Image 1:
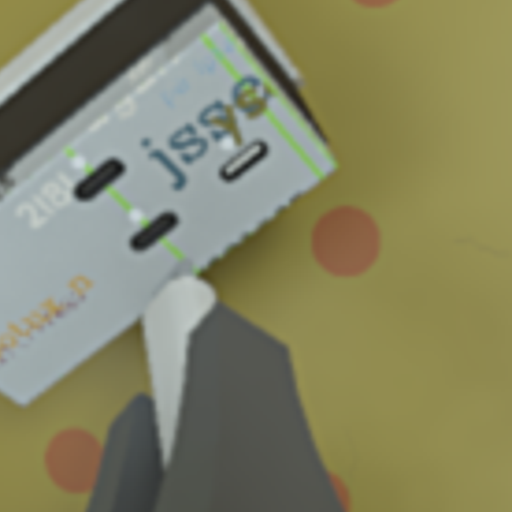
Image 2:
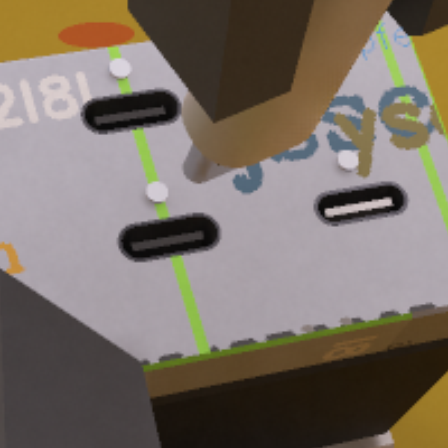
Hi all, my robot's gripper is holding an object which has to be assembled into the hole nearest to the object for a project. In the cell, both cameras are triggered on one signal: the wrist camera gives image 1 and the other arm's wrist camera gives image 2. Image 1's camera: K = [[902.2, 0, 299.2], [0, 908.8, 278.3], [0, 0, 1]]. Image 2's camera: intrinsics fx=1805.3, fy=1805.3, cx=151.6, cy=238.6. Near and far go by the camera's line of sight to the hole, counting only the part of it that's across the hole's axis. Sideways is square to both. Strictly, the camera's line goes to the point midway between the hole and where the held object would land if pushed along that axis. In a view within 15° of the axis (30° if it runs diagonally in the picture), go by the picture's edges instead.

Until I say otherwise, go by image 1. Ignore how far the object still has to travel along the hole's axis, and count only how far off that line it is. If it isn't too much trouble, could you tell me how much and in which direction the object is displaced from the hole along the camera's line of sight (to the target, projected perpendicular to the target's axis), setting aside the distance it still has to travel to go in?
0.9 mm toward the camera
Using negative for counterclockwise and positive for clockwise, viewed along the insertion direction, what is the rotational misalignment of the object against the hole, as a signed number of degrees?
-13.8°
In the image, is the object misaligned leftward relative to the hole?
No
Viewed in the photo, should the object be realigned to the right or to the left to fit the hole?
Left
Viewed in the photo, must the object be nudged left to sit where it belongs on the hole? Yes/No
Yes
